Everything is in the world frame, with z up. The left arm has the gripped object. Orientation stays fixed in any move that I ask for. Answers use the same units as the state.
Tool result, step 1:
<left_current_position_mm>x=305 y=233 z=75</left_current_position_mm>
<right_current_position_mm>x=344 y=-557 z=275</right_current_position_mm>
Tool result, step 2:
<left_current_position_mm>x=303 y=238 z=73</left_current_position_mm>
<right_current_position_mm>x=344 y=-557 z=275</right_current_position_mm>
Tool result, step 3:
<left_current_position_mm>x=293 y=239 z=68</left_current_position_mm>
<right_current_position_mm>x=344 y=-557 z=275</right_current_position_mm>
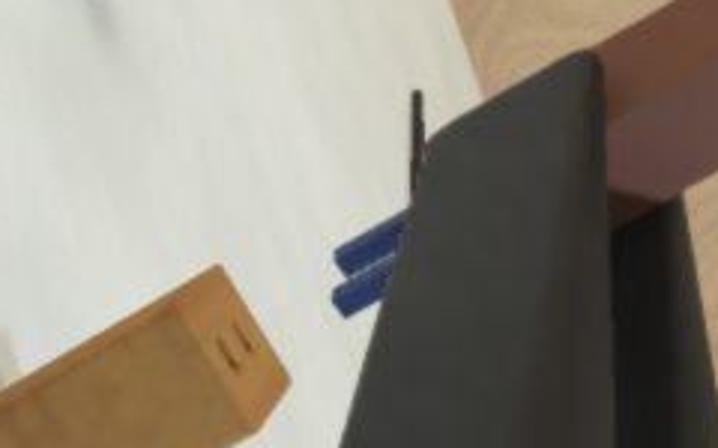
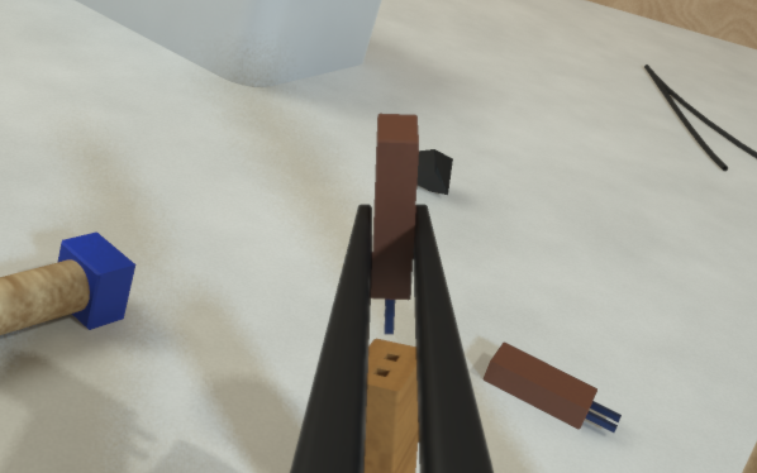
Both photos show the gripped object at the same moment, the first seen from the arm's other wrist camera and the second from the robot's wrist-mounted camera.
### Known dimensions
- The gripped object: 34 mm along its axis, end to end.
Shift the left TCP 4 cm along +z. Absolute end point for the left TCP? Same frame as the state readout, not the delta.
x=293 y=239 z=108
